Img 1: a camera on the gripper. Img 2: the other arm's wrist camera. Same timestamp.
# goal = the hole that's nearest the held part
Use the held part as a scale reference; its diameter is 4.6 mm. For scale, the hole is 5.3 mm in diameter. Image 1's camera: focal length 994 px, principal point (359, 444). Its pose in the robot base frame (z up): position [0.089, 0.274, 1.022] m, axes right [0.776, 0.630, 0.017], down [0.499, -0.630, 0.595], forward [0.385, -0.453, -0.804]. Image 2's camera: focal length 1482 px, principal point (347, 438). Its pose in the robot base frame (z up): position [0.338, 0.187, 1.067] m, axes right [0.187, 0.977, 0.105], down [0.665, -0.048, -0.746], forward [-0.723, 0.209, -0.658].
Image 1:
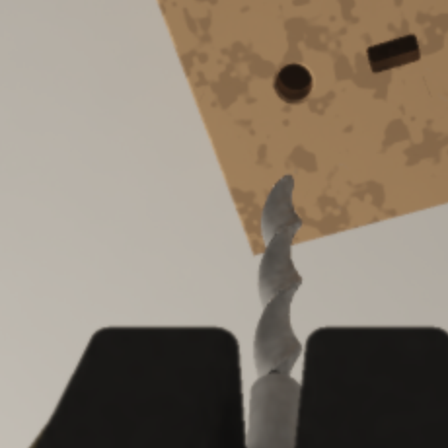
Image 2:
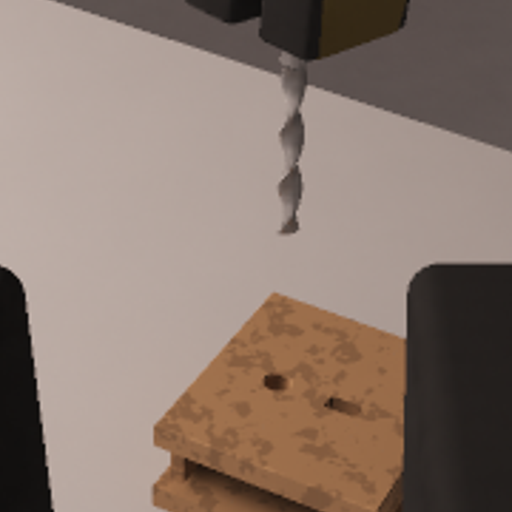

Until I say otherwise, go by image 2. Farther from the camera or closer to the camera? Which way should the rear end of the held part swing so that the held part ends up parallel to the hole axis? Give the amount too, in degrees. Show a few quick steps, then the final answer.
If it were straight, the held part would be seen about 56° from end-on
It's seen about 51° from end-on
Its rear end leans 56 - 51 = 5° closer to the camera, so its leading end points farther from the camera
So: 5 degrees farther
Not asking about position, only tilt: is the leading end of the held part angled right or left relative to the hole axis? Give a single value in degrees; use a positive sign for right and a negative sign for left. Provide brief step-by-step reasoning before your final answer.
Leading end at (288, 230)
30 mm back along its center line: (293, 93)
If it were straight, that would be at (302, 85)
The difference has a component of 7.9 px left
At about 5.84 px/mm, that's 7.9 / 5.84 = 1.4 mm
Its rear end leans asin(1.4 / 30) = 3° that way, so its leading end points right
So: 3
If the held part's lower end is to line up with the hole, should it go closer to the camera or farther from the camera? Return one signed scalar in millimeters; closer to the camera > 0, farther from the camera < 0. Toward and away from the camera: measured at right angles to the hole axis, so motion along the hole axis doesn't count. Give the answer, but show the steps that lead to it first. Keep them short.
Image 2: leading end at (288, 230), hole at (277, 382)
Image 1: leading end at (283, 191), hole at (294, 83)
Let g be the gap along the axis, d the offset away from image 2's camera, and s the offset to the right in image 2
s ≈ -0.7 mm
In image 2 it looks 28.1 mm out along the axis: 0.77 g + 0.63 d = 28.1
In image 1 it looks 11.7 mm out along the axis: 0.29 g - 0.64 d - 0.71 s = 11.7
Solving: g = 37.1 mm, d = -0.7 mm
So: -0.7
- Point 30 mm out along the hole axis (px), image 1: (285, 159)
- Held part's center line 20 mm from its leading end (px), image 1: (279, 288)
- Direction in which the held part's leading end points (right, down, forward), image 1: [-0.04, -0.67, 0.74]
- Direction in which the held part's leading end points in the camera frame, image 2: [-0.06, 0.68, 0.73]
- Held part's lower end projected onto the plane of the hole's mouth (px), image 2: (273, 384)
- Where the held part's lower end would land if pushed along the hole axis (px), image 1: (294, 91)
